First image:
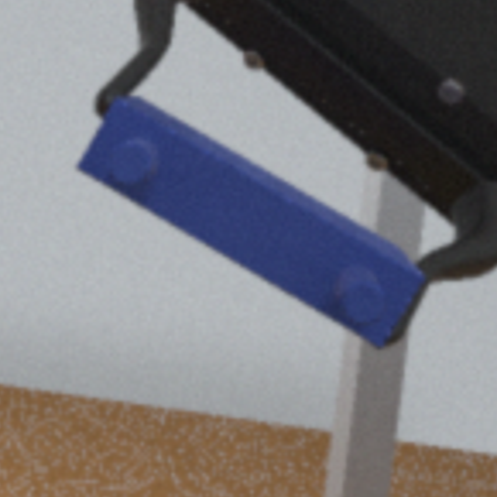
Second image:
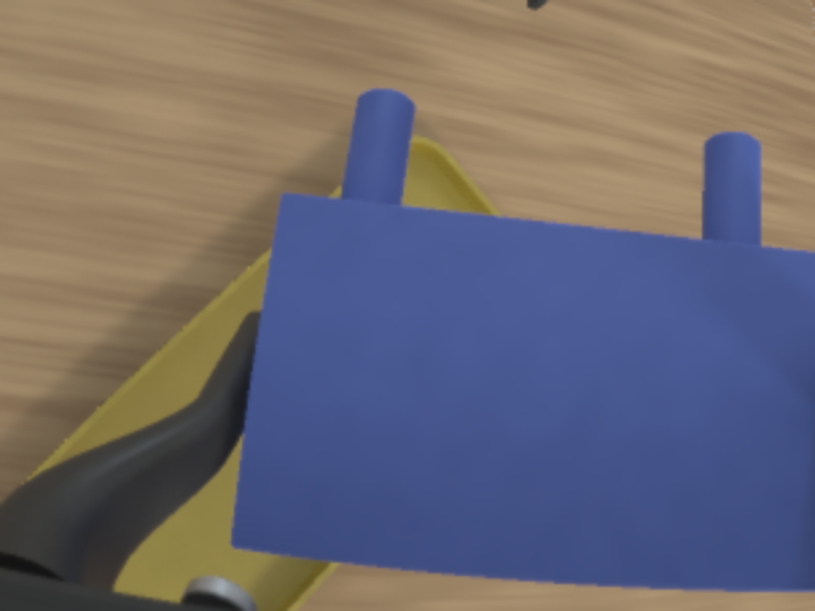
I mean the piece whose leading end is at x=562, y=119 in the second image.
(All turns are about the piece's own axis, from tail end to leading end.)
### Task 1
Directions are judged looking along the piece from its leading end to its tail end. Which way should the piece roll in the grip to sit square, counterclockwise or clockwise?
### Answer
Clockwise
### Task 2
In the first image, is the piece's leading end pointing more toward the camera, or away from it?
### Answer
Toward
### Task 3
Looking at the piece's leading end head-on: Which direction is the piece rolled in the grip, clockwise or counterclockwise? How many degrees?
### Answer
Counterclockwise, 10°
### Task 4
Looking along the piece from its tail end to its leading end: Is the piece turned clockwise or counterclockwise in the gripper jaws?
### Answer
Clockwise
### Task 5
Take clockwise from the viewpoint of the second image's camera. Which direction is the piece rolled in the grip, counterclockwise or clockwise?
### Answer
Clockwise
